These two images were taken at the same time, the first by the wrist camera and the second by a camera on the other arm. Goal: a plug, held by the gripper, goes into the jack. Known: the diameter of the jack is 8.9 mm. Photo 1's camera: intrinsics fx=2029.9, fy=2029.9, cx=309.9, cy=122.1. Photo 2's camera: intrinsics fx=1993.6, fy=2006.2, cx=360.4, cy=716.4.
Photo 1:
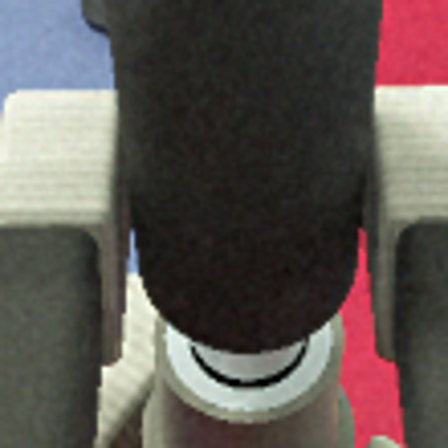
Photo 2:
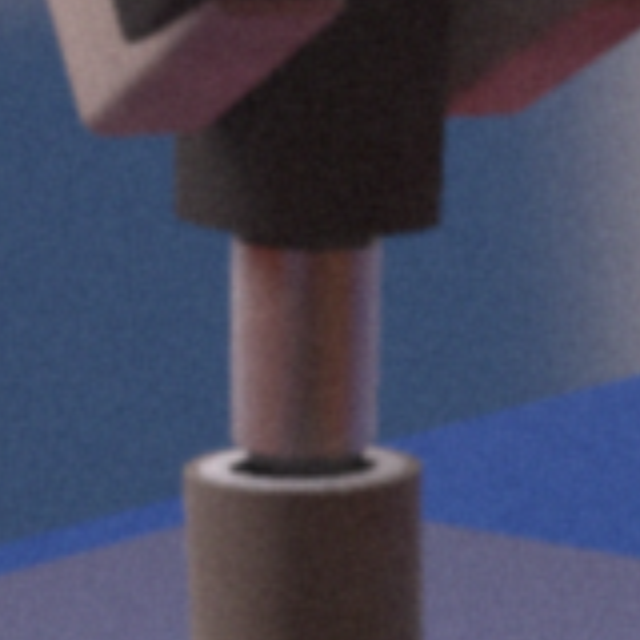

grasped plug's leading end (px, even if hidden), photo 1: (248, 333)
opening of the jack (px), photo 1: (248, 336)
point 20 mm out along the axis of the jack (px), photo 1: (249, 189)
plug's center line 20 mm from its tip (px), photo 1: (247, 211)
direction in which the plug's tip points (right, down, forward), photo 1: [-0.02, 0.49, 0.87]
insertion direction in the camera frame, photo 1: [-0.03, 0.57, 0.82]
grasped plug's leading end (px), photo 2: (302, 458)
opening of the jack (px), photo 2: (302, 466)
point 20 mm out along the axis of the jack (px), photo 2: (293, 110)
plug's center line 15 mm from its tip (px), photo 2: (308, 197)
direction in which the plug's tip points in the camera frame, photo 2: [-0.03, 0.92, 0.39]
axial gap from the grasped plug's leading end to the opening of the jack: 0.4 mm
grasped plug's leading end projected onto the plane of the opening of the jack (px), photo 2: (302, 466)
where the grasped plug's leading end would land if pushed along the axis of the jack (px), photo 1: (248, 335)
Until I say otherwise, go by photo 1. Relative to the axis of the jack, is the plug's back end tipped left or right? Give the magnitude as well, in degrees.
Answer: 0°
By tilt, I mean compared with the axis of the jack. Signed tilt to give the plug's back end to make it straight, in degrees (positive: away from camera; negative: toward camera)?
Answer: +6°
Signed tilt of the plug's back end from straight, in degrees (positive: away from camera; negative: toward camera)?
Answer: -6°
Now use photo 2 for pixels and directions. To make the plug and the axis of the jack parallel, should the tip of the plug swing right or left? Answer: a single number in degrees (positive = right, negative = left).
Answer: 3
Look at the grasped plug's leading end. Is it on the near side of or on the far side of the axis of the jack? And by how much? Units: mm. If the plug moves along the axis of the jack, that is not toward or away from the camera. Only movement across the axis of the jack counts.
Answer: 0.0 mm
